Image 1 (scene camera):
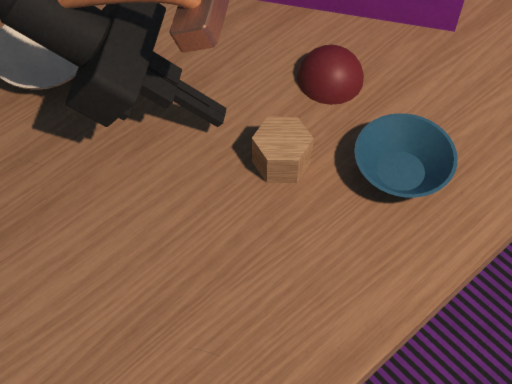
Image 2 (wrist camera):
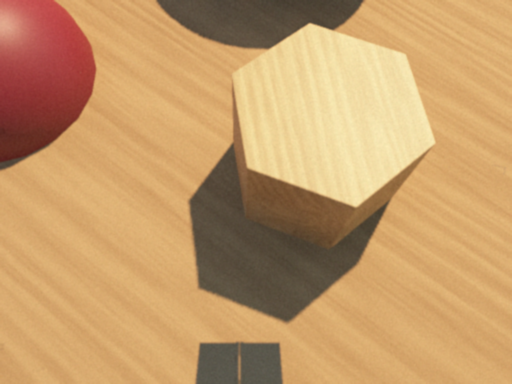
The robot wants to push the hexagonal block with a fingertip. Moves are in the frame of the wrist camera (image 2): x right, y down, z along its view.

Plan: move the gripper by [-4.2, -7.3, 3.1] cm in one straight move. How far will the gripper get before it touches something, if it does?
All the way

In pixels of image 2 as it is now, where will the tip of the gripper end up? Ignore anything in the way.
[107, 83]

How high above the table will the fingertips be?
2.3 cm
